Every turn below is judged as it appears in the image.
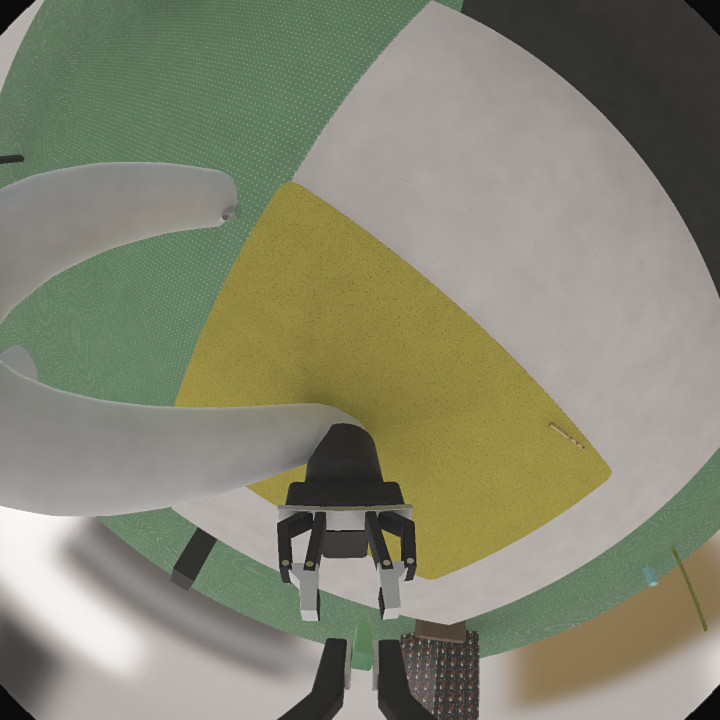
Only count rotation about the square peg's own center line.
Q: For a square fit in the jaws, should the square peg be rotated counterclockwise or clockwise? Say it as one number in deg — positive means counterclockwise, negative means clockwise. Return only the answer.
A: 9
